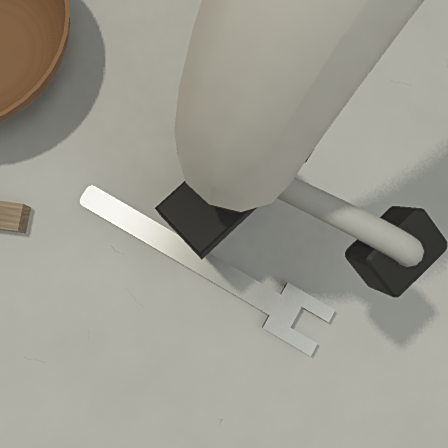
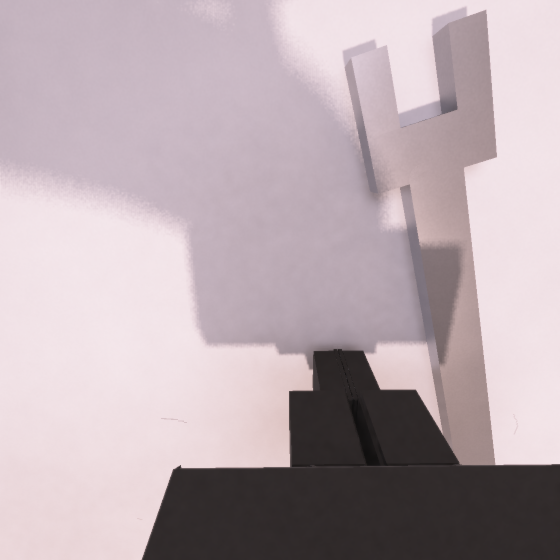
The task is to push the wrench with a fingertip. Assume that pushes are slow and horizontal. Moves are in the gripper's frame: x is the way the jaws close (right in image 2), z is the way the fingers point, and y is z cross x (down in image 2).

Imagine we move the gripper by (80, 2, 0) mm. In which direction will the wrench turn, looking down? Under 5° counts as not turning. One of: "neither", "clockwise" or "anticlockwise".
anticlockwise
